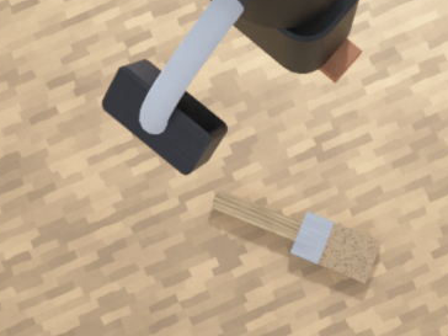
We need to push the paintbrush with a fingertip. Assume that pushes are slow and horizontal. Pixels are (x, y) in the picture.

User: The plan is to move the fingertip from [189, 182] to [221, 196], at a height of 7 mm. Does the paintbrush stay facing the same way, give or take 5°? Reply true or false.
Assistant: true
